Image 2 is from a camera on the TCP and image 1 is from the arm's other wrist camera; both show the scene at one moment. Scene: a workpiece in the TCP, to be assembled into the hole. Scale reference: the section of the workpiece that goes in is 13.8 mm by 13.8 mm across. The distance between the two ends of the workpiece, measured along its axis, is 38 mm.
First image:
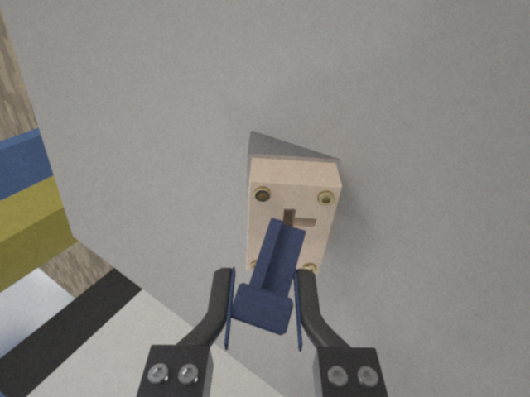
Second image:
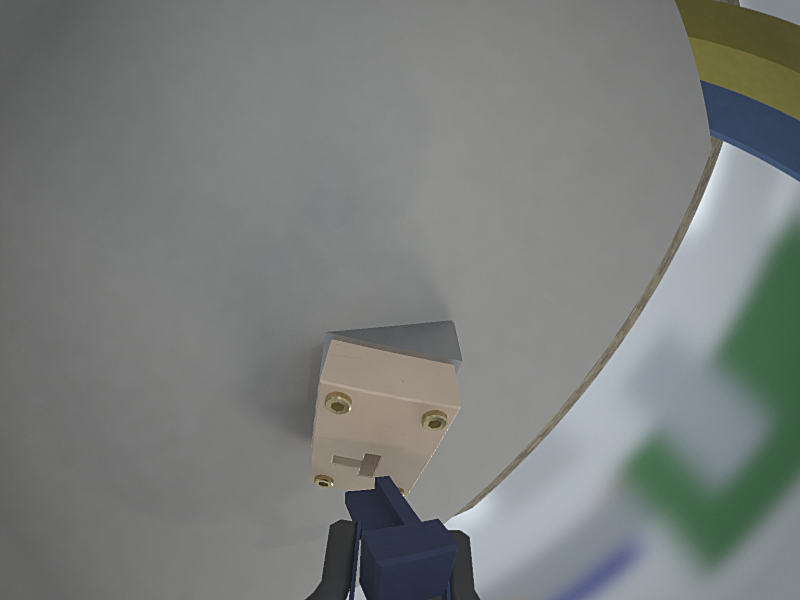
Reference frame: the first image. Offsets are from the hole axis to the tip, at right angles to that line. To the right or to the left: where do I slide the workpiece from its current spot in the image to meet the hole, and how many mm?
To the right, 4.4 mm
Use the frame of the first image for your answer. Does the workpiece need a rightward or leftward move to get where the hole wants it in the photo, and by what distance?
Rightward, 4.4 mm
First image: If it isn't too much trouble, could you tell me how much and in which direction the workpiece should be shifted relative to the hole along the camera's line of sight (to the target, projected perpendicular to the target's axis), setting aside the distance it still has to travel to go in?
5.5 mm away from the camera
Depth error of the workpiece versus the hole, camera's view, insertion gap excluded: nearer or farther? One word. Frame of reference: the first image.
nearer
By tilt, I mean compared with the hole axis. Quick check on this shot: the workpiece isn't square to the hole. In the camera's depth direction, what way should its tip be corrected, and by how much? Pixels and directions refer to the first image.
Away from the camera, 28.6°
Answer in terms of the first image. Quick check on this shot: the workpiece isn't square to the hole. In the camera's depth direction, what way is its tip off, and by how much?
Toward the camera, 28.6°
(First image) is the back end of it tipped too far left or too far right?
left
